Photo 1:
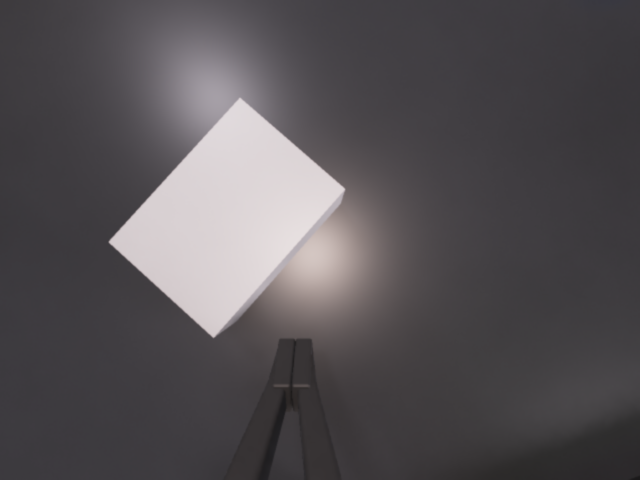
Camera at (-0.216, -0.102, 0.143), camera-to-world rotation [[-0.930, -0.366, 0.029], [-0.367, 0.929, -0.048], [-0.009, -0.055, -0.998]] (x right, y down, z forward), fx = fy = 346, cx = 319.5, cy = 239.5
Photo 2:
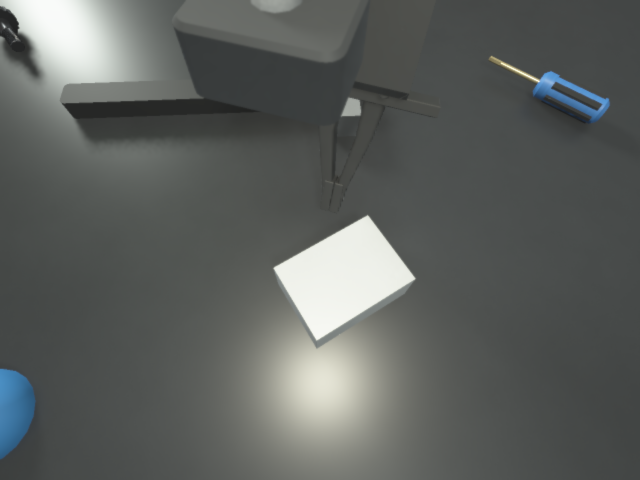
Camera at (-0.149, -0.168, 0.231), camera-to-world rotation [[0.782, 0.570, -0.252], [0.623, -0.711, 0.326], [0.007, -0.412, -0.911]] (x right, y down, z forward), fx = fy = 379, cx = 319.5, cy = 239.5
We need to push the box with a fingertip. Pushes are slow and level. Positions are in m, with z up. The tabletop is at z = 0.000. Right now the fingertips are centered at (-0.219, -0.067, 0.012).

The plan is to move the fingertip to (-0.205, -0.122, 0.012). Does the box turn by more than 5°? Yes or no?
Yes
